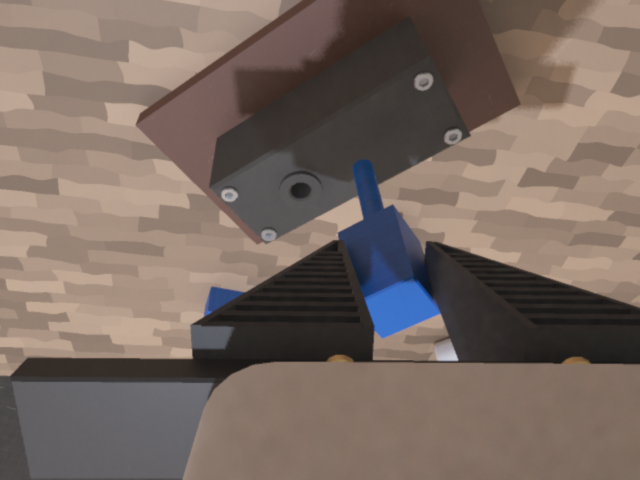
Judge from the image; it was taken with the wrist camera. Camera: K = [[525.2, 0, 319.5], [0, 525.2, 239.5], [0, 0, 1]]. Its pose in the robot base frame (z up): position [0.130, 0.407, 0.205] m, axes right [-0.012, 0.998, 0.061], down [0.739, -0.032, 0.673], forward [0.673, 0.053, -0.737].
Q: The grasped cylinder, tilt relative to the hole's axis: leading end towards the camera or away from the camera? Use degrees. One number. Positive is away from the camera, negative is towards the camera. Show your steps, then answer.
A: Leading end at (362, 167)
50 mm back along its center line: (388, 273)
If it were straight, that would be at (384, 270)
The difference has a component of 2.8 px away from the camera
At about 2.5 px/mm, that's 2.8 / 2.5 = 1.1 mm
Its tail end leans asin(1.1 / 50) = 1° that way, so its leading end points towards the camera
Answer: -1

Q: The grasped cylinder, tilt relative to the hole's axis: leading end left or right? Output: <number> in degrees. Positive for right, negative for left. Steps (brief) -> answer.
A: Leading end at (362, 167)
50 mm back along its center line: (388, 273)
If it were straight, that would be at (384, 270)
The difference has a component of 3.9 px right
At about 3.64 px/mm, that's 3.9 / 3.64 = 1.1 mm
Its tail end leans asin(1.1 / 50) = 1° that way, so its leading end points left
Answer: -1

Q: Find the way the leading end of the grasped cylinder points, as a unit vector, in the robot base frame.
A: [-0.02, -0.02, -1.00]

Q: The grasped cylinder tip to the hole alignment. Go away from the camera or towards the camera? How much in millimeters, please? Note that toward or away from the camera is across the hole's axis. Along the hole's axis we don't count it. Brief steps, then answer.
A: Leading end at (362, 167), hole at (300, 191)
Gap along the axis ≈ 7.1 mm
Pushed straight in, it lands at (360, 155)
Its miss has a component of 28.0 px towards the camera
Scale that way ≈ 2.25 px/mm
Offset = 28.0 / 2.25 = 12.4 mm
Answer: away, 12.4 mm

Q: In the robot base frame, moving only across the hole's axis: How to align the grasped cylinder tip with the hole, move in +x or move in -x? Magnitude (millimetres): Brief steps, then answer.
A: Move right ≈ -23.0 mm, along [-0.13, 0.99, 0.00]
Move away from the camera ≈ 12.4 mm, along [0.99, 0.13, 0.00]
x: -23.0 × -0.13 + 12.4 × 0.99 = 15.3 mm
Answer: +x, 15.3 mm

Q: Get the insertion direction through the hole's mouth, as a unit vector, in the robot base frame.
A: [0.00, 0.00, -1.00]

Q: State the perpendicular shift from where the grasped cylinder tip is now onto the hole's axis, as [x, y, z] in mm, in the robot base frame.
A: [15.3, -21.2, 0.0]
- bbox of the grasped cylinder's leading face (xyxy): [353, 159, 371, 174]
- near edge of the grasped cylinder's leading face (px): (361, 159)
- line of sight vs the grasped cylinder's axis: 37 deg
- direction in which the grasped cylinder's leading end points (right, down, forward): [-0.08, -0.69, 0.72]
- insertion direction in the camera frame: [-0.06, -0.67, 0.74]
